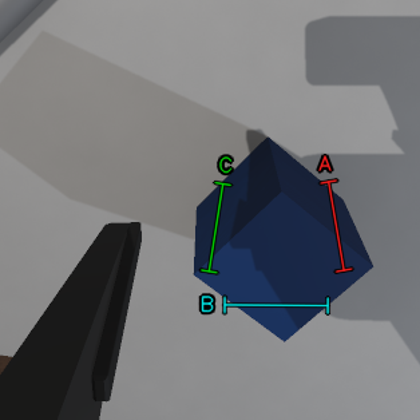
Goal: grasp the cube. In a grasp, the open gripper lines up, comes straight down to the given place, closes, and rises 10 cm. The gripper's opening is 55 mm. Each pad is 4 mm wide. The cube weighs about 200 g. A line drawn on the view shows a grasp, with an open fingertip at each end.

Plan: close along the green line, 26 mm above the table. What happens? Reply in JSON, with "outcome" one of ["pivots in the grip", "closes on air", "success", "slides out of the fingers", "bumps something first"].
{"outcome": "slides out of the fingers"}
